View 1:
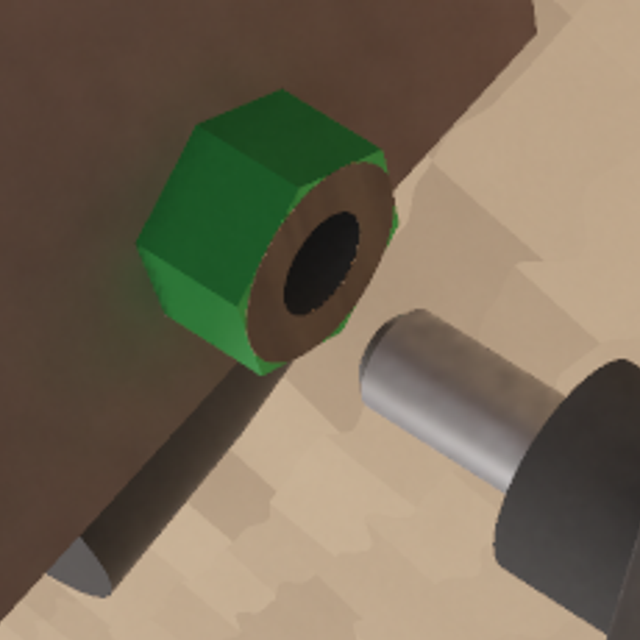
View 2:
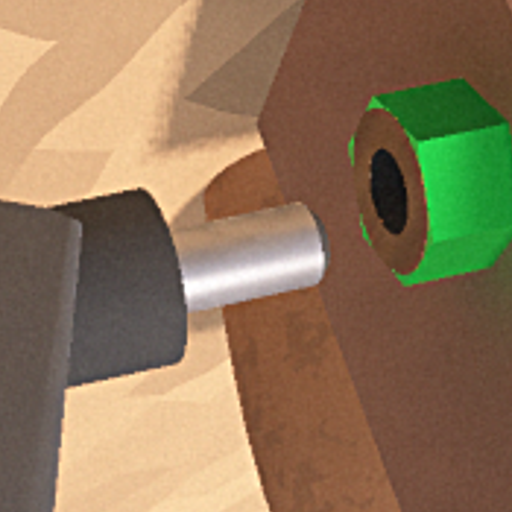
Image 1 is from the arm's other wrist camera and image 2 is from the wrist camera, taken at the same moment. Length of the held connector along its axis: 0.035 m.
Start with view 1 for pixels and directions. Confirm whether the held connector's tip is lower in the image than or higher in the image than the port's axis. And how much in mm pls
2.0 mm lower
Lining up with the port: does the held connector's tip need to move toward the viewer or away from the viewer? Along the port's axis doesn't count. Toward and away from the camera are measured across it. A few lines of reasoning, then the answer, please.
View 1: leading end at [384, 350], port at [321, 263]
View 2: leading end at [317, 241], port at [389, 191]
Let g be the gap along the axis, d the offset away from view 1's camera, and s the offset downward in view 1
s ≈ 2.0 mm
In view 1 it looks 4.6 mm out along the axis: 0.89 g + 0.45 d = 4.6
In view 2 it looks 5.0 mm out along the axis: 0.92 g - 0.27 d - 0.28 s = 5.0
Solving: g = 5.7 mm, d = -1.1 mm
So: away
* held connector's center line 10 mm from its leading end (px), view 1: [551, 454]
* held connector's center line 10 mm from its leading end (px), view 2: [171, 273]
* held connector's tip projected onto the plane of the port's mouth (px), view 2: [399, 223]
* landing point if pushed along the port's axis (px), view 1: [291, 292]
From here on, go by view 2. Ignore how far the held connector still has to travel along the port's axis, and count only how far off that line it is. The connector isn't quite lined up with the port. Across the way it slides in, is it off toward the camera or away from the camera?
toward
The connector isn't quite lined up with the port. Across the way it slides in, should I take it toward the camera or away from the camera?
away
